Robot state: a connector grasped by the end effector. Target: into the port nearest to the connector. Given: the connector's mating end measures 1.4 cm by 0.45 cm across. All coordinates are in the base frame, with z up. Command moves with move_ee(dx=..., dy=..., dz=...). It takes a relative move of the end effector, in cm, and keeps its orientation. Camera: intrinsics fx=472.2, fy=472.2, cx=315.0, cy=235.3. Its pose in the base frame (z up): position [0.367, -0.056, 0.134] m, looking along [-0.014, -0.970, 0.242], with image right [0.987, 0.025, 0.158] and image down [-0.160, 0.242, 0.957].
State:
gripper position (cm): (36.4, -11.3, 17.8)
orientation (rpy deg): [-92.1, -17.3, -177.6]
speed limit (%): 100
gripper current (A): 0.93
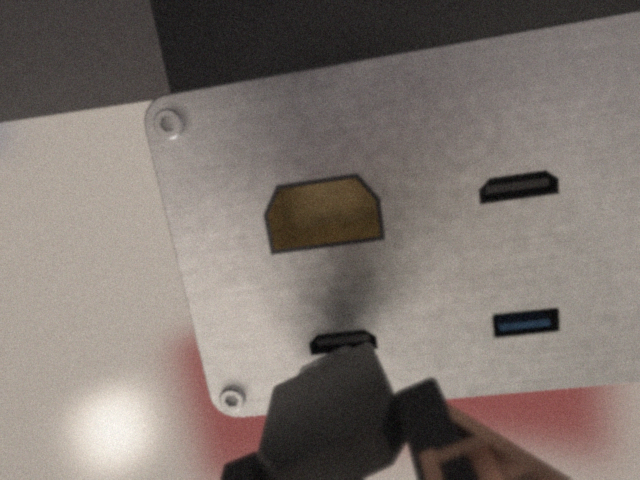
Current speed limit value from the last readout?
100%
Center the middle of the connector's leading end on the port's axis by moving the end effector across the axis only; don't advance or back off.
move_ee(dx=0.3, dy=0.0, dz=-0.3)
